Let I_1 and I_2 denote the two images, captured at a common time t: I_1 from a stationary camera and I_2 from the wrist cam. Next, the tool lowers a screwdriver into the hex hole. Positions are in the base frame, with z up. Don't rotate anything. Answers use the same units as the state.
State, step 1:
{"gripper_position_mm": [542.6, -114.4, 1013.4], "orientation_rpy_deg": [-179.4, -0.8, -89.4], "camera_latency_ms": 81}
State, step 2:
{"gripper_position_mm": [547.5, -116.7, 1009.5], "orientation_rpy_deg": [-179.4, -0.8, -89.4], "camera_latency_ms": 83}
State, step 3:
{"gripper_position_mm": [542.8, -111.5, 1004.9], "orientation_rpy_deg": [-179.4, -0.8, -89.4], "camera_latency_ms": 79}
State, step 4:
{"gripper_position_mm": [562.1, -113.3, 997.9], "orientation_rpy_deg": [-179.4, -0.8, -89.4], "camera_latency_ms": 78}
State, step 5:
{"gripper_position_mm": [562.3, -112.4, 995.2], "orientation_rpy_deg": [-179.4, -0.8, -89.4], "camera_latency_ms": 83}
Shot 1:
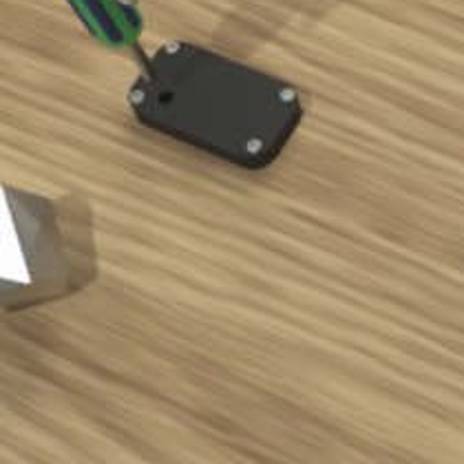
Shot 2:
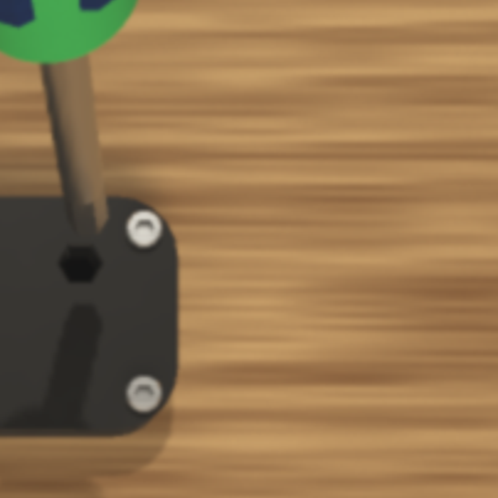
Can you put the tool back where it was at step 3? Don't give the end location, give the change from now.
[-19.5, 0.9, 9.7]

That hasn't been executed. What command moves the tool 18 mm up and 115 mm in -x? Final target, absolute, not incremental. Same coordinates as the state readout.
[447.3, -112.4, 1013.2]

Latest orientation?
[-179.4, -0.8, -89.4]

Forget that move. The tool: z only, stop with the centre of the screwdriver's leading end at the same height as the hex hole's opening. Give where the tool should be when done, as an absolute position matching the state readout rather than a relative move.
[562.3, -112.4, 978.0]
